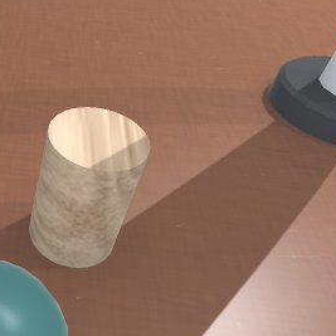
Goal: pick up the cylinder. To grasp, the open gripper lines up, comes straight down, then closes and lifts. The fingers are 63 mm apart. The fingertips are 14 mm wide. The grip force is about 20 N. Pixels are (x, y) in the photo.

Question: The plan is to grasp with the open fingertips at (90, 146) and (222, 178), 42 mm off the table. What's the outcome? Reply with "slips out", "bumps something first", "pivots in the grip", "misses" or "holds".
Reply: bumps something first
